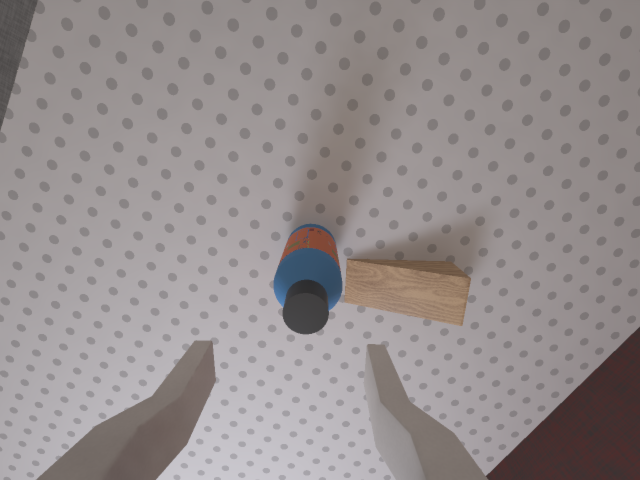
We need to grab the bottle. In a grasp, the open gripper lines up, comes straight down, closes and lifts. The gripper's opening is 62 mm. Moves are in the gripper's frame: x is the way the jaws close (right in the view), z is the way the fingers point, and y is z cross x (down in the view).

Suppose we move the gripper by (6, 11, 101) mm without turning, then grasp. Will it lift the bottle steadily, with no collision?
Yes

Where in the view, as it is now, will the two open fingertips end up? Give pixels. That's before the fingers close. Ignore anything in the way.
(268, 283) and (352, 285)
